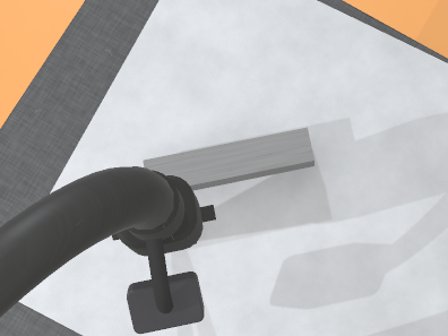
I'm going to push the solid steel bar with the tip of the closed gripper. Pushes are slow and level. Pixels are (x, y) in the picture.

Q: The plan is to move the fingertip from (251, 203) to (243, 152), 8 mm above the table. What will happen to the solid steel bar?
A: It slides, and turns counterclockwise by about 25° (seen from above).
